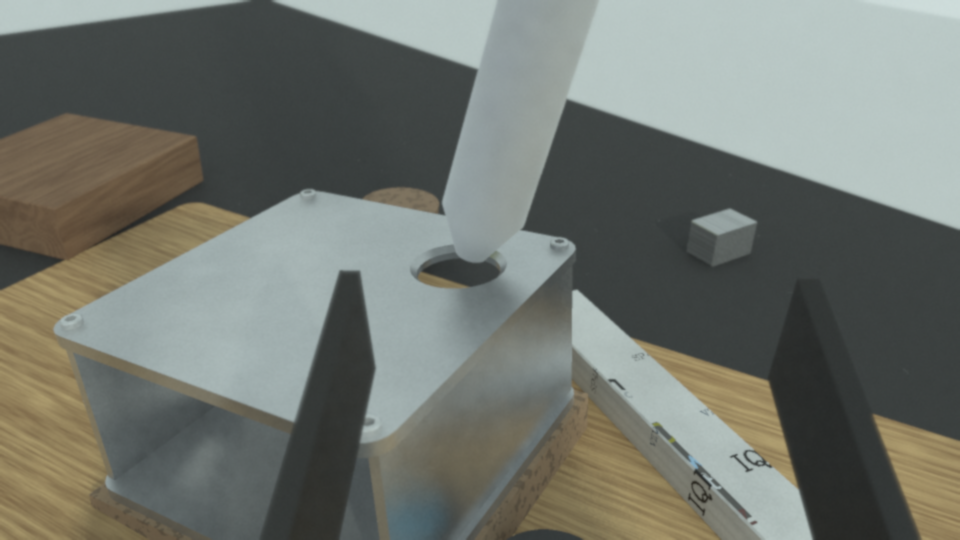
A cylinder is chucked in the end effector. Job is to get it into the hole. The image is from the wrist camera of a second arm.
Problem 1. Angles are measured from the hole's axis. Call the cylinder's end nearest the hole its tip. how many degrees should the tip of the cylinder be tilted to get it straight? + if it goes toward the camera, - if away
+5°
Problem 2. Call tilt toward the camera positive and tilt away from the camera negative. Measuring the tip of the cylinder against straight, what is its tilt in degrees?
-5°
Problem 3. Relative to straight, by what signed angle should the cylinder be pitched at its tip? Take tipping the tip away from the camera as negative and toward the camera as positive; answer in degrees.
+5°
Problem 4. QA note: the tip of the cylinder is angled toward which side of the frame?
Left
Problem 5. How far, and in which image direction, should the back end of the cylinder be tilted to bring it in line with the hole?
17° to the left
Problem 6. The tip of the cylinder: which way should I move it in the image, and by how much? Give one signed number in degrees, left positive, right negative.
-17°
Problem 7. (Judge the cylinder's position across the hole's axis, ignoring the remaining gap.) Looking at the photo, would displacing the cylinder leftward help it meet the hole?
Yes
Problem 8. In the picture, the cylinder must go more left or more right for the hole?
More left
